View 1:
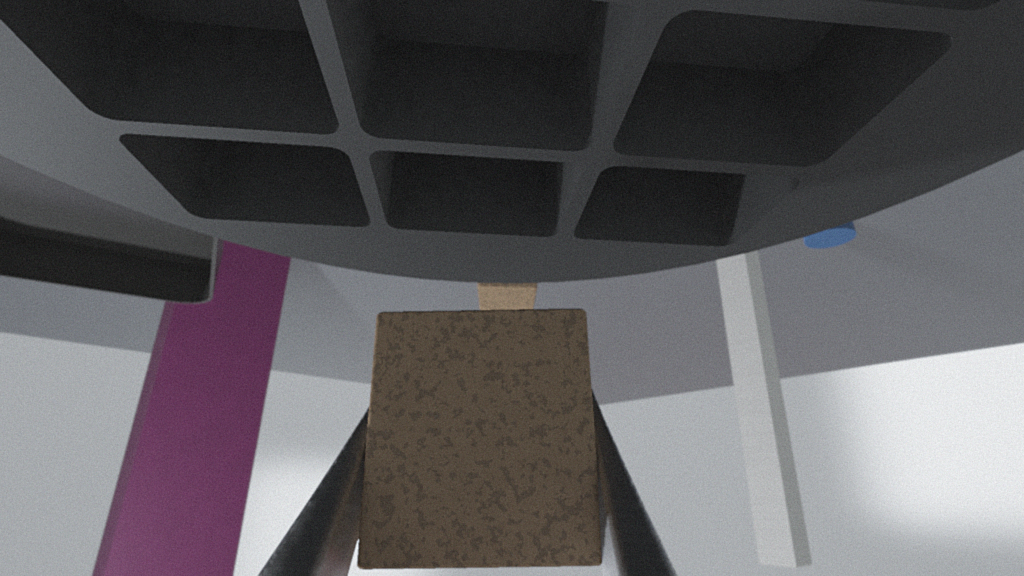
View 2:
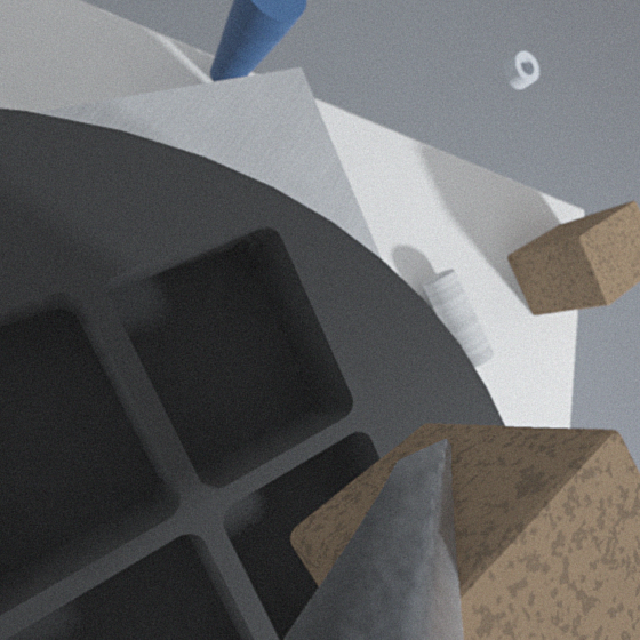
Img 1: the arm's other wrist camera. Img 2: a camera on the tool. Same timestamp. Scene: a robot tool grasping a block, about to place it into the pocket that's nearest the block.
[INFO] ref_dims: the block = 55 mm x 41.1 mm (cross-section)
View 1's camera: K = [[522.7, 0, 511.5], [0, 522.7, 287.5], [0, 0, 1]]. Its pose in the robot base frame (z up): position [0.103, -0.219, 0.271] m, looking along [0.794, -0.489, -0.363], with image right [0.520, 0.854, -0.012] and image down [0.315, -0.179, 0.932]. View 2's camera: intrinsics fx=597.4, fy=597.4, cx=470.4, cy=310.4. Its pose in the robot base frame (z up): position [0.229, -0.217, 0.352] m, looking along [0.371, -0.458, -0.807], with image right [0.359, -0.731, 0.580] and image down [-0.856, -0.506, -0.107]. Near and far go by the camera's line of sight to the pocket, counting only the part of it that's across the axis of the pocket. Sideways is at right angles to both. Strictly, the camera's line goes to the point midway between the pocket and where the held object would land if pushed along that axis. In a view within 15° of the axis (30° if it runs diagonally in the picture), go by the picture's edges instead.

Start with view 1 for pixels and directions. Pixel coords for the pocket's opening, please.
(475, 199)

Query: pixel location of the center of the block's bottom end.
(485, 331)

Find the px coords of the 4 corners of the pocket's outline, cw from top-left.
(366, 149), (585, 163), (556, 237), (387, 228)

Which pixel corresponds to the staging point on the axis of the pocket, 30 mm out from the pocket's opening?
(471, 288)

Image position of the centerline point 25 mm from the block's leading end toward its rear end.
(485, 417)

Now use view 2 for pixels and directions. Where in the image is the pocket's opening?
(340, 558)

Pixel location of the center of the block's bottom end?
(421, 569)

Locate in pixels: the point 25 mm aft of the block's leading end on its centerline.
(485, 595)

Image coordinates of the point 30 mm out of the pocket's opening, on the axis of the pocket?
(389, 586)

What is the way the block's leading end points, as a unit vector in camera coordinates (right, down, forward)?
[-0.58, 0.14, 0.81]

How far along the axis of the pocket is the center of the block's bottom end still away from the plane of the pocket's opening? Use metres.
0.041 m

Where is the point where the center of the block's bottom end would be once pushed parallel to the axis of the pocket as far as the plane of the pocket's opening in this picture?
(347, 534)

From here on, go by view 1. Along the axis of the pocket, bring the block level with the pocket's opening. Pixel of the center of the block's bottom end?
(489, 208)

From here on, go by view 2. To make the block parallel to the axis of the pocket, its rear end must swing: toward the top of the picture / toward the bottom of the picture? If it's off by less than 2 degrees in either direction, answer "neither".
neither

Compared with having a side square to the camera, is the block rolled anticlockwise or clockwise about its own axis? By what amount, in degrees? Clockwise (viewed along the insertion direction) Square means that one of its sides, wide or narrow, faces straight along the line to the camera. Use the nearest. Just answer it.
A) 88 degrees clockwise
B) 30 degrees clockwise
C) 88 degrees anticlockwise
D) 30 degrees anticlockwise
B

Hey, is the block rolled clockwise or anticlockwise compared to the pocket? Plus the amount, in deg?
6 degrees anticlockwise

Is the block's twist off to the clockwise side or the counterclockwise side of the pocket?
counterclockwise

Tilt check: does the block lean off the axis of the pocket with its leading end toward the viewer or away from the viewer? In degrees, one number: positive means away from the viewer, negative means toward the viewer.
+1

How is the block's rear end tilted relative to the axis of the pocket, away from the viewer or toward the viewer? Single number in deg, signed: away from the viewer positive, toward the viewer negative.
-1

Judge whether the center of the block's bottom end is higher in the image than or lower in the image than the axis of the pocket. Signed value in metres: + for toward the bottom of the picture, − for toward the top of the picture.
-0.006

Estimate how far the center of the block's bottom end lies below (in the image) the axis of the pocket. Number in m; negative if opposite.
-0.006

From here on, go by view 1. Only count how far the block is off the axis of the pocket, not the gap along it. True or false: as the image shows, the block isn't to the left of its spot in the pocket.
True

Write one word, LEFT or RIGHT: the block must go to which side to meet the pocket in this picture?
LEFT
